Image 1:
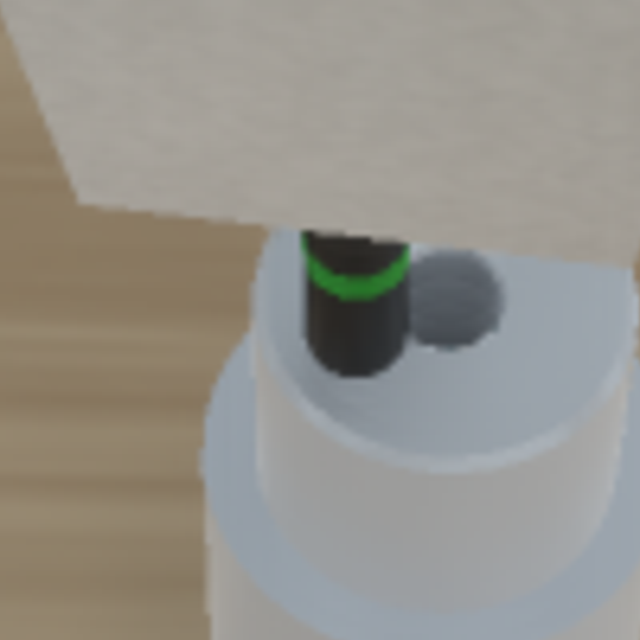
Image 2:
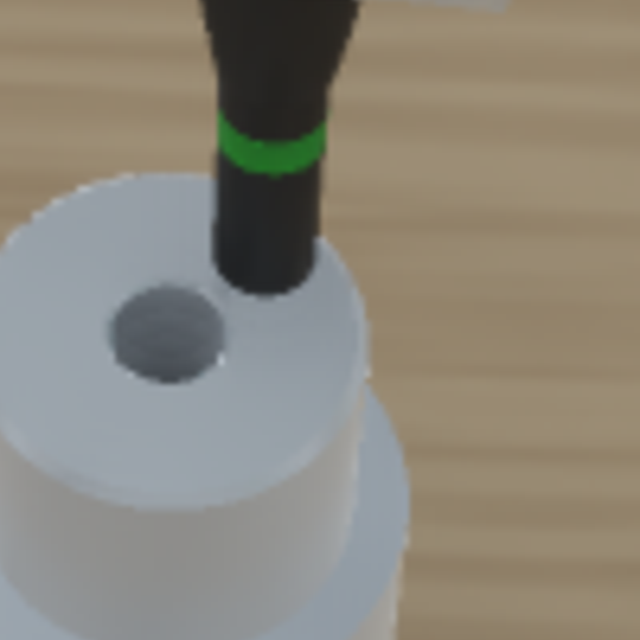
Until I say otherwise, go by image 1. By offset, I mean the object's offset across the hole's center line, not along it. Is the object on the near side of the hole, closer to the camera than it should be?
Yes
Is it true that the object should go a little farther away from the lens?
Yes
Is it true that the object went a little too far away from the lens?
No
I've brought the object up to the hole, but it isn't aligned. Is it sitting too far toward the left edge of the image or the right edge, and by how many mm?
The left edge, 3 mm
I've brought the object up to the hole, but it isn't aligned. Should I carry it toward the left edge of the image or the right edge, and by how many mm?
The right edge, 3 mm
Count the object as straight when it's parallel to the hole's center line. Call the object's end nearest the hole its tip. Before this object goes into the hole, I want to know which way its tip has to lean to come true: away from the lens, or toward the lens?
Toward the lens
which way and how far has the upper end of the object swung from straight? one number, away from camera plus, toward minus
-6°
